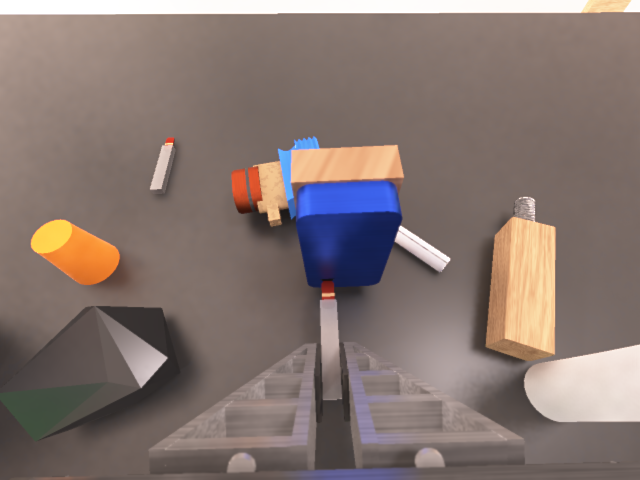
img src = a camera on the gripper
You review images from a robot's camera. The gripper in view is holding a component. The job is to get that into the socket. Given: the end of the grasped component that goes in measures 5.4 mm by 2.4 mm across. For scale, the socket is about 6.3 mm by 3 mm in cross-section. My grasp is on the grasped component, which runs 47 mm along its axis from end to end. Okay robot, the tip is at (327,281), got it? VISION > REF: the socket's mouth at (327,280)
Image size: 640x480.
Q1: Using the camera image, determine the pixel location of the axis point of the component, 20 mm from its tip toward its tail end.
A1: (329,326)
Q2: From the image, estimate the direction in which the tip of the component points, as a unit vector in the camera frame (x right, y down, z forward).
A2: [-0.03, -0.87, 0.49]
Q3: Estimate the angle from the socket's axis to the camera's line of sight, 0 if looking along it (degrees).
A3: 68.2
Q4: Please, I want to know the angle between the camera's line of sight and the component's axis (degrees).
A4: 68.5
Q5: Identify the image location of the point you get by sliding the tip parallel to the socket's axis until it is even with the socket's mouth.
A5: (327,280)
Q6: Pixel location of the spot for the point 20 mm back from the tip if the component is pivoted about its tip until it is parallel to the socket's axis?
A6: (329,326)
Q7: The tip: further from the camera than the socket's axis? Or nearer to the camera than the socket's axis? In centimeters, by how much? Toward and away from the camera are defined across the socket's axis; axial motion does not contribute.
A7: 0.00 cm
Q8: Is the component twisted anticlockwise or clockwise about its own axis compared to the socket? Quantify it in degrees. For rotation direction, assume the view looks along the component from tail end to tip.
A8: Can't tell exactly from this view: somewhere between 11.0° clockwise and 28.0° anticlockwise. A closer look or another angle would help.
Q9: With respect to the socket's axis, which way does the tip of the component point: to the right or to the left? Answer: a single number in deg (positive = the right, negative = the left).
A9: 0.0
